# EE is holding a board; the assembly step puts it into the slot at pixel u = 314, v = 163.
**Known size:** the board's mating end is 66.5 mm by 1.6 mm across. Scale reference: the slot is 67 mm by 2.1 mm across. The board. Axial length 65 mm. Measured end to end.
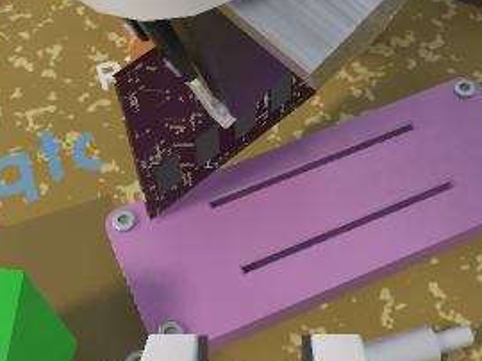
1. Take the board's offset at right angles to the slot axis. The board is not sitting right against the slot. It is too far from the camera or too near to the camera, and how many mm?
Too far from the camera, by 3.1 mm.
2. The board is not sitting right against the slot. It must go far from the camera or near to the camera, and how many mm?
Near to the camera, by 3.1 mm.
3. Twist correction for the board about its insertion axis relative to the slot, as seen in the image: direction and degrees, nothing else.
clockwise 18°
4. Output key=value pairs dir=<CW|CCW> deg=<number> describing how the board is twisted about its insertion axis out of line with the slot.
dir=CCW deg=18
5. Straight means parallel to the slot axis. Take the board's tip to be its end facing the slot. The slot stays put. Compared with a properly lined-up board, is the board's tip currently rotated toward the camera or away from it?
The tip is rotated 2° away from the camera.
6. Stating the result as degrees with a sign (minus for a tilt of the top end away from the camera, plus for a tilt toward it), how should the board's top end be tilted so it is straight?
-2°
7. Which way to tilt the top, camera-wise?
Away from the camera.
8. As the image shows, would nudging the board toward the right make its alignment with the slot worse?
No
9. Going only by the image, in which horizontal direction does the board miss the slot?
Leftward
